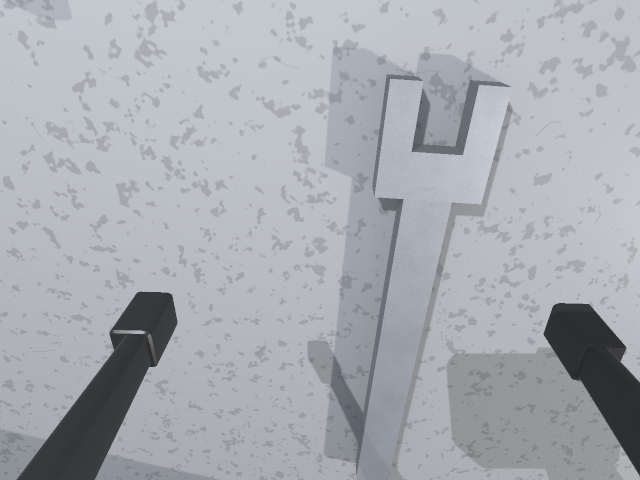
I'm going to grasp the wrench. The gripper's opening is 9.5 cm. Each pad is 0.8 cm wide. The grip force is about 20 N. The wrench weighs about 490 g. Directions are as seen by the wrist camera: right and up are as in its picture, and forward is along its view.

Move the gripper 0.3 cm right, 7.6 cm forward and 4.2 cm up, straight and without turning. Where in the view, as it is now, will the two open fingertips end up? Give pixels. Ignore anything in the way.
[240, 185] and [458, 189]

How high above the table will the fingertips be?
-0.2 cm

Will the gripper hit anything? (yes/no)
yes

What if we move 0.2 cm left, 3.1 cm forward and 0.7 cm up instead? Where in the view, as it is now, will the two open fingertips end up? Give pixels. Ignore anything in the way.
[202, 272] and [489, 280]

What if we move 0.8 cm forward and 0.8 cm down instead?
[186, 333] and [530, 343]

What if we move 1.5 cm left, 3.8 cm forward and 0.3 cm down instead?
[168, 299] and [442, 306]

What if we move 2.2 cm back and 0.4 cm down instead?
[138, 346] and [606, 360]

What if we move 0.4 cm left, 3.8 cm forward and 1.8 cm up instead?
[201, 239] and [476, 246]

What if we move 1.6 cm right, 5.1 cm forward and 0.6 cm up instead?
[262, 270] and [516, 277]

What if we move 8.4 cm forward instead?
[238, 278] and [447, 284]

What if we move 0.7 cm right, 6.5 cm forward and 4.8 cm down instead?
[245, 400] and [478, 407]
